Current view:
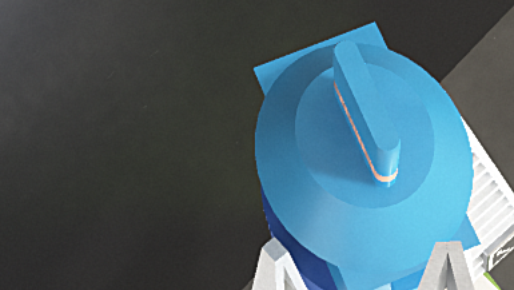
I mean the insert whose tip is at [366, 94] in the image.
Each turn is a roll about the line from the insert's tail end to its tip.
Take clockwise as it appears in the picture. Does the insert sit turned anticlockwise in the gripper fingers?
No
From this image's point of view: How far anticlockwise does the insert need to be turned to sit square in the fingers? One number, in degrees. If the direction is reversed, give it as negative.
18
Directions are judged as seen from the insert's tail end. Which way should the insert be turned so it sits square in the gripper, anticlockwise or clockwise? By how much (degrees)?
Clockwise, 18°
